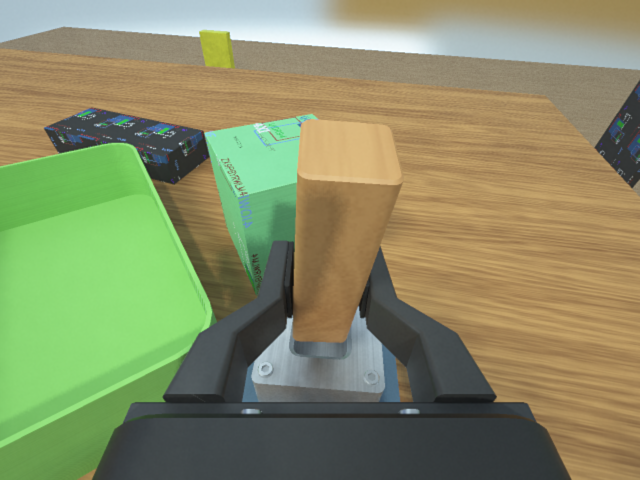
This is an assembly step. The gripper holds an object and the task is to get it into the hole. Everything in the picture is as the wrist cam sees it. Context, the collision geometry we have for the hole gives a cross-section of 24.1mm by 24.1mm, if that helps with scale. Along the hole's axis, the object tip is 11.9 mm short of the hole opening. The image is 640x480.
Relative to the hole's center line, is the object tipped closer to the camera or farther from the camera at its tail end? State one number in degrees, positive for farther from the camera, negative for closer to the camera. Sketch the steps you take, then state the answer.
Tip at (319, 317)
50 mm back along its center line: (332, 246)
If it were straight, that would be at (323, 232)
The difference has a component of 12.5 px closer to the camera
At about 2.13 px/mm, that's 12.5 / 2.13 = 5.9 mm
Its tail end leans asin(5.9 / 50) = 7° that way, so its tip points farther from the camera
=> -7
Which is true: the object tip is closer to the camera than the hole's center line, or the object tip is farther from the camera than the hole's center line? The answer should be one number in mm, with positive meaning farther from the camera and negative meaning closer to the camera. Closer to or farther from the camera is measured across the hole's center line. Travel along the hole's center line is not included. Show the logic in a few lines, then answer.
Tip at (319, 317), hole at (321, 329)
Gap along the axis ≈ 11.9 mm
Pushed straight in, it lands at (319, 331)
Its miss has a component of 2.2 px closer to the camera
Scale that way ≈ 1.93 px/mm
Offset = 2.2 / 1.93 = 1.1 mm
=> -1.1
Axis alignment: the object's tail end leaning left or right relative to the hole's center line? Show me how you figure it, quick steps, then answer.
Tip at (319, 317)
50 mm back along its center line: (332, 246)
If it were straight, that would be at (323, 232)
The difference has a component of 9.1 px right
At about 3.1 px/mm, that's 9.1 / 3.1 = 2.9 mm
Its tail end leans asin(2.9 / 50) = 3° that way, so its tip points left
=> Right
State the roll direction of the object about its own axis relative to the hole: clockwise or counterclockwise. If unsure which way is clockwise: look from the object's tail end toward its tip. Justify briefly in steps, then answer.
Across its tip, its midline runs from (295, 316) to (343, 318)
Matched to the hole, that would run from (295, 314) to (343, 319)
So it's rolled about 4° counterclockwise
=> Counterclockwise
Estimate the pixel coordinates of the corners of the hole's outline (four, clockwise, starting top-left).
(298, 305), (347, 309), (347, 355), (292, 351)
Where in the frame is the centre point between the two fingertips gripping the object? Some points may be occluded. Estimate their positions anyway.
(325, 257)
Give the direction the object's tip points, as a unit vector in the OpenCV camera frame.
[-0.08, 0.63, 0.77]
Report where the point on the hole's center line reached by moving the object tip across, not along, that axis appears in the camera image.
(322, 315)
